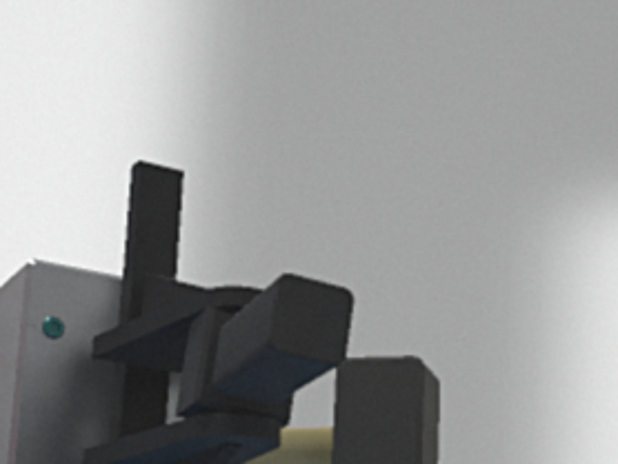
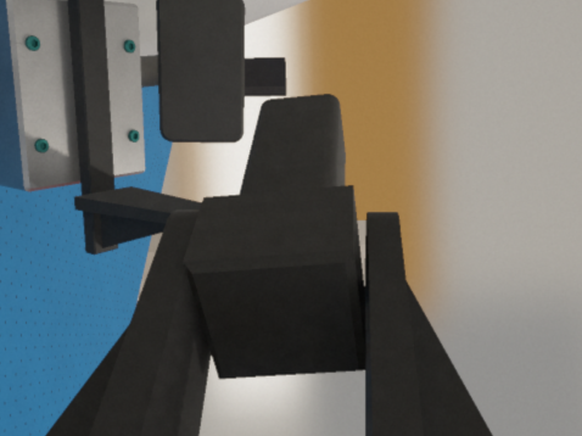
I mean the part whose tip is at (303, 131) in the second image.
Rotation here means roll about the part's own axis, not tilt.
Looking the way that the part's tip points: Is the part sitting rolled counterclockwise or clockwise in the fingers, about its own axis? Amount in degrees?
Counterclockwise, 6°

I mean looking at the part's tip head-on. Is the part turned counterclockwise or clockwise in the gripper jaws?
Clockwise

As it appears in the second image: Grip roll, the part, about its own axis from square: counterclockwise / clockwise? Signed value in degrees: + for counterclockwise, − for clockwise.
6
